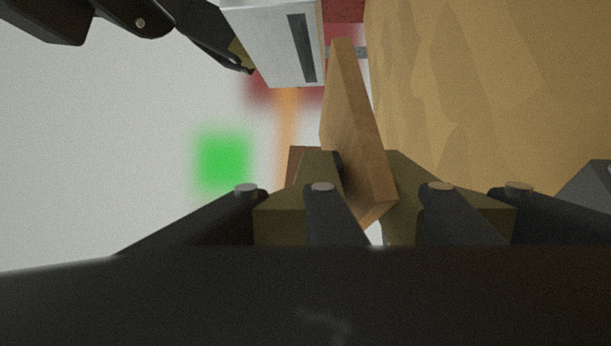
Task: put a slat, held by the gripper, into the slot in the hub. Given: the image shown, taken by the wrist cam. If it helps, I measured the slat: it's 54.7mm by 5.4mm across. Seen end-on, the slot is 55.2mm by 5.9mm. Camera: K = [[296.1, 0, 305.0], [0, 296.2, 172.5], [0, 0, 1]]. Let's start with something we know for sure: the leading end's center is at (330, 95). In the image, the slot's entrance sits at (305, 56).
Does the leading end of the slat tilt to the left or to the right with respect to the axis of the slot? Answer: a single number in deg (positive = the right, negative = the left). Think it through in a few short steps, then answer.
Leading end at (330, 95)
30 mm back along its center line: (348, 170)
If it were straight, that would be at (331, 176)
The difference has a component of 15.3 px to the right
At about 2.9 px/mm, that's 15.3 / 2.9 = 5.3 mm
Its rear end leans asin(5.3 / 30) = 10° that way, so its leading end points to the left
Answer: -10

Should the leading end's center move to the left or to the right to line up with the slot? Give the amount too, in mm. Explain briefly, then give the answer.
Leading end at (330, 95), slot at (305, 56)
Gap along the axis ≈ 19.6 mm
Pushed straight in, it lands at (329, 45)
Its miss has a component of 24.5 px to the right
Scale that way ≈ 2.57 px/mm
Offset = 24.5 / 2.57 = 9.5 mm
Answer: 9.5 mm left

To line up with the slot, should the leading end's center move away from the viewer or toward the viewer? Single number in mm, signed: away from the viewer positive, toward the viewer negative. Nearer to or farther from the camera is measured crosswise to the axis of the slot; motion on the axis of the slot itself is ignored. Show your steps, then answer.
Leading end at (330, 95), slot at (305, 56)
Gap along the axis ≈ 19.6 mm
Pushed straight in, it lands at (329, 45)
Its miss has a component of 10.4 px toward the viewer
Scale that way ≈ 1.28 px/mm
Offset = 10.4 / 1.28 = 8.1 mm
Answer: 8.1

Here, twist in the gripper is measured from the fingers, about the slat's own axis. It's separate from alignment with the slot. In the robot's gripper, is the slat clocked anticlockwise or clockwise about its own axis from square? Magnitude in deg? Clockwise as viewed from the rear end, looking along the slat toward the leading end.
3° clockwise

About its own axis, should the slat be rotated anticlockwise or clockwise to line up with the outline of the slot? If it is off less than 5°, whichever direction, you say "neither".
anticlockwise

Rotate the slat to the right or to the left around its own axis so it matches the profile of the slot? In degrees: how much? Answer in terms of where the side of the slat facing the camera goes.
10° left

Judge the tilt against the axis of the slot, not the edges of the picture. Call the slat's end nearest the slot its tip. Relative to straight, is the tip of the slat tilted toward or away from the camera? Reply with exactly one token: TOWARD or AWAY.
AWAY

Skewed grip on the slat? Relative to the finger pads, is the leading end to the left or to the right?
left
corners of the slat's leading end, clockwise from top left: (331, 37), (350, 35), (329, 132), (318, 133)
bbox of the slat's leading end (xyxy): [318, 35, 350, 133]
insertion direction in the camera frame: [-0.01, -1.00, 0.09]
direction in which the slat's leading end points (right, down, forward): [-0.17, -0.92, 0.36]
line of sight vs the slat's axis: 55°
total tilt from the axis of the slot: 19°
